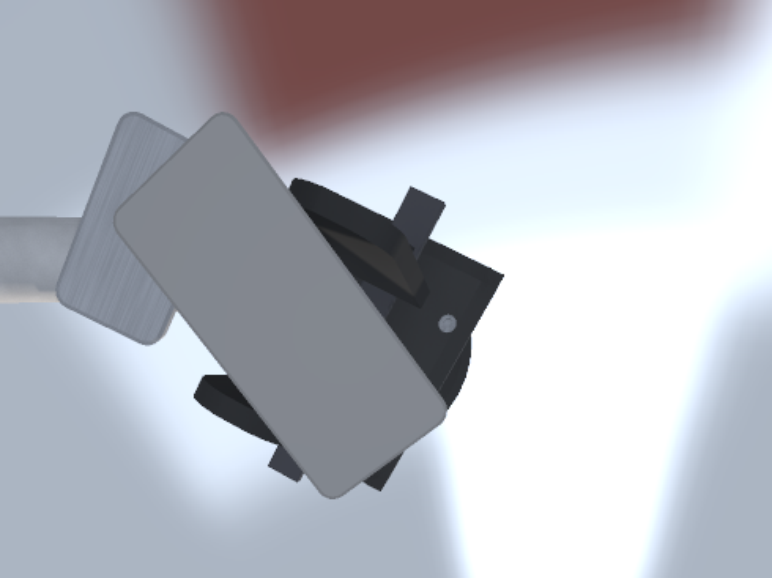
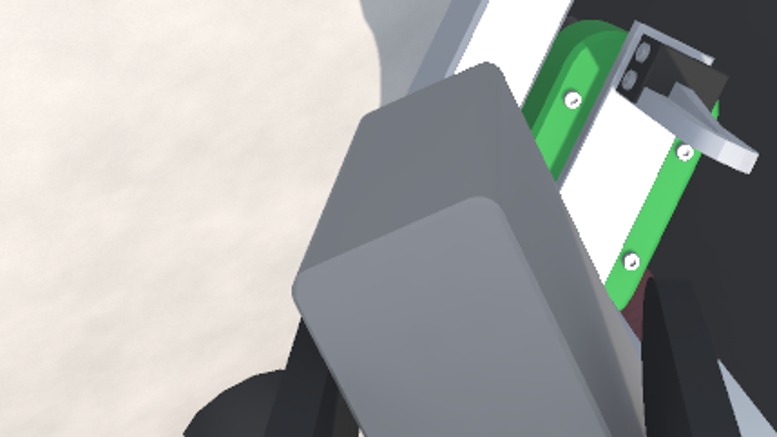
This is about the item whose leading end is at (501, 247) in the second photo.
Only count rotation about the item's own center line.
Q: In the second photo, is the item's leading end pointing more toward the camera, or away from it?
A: away
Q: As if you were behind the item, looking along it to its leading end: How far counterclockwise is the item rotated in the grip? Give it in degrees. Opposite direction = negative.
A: 25
